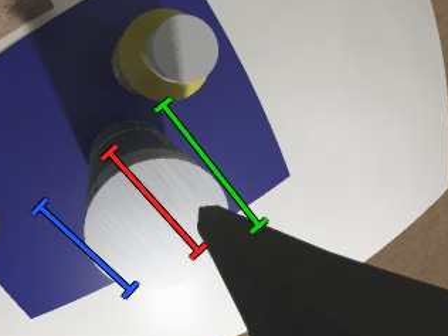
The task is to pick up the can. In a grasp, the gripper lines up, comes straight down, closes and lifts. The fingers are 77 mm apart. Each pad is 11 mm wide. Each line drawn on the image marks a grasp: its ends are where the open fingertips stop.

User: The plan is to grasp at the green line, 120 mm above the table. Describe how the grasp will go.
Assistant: A finger catches its edge, and pushes it aside.
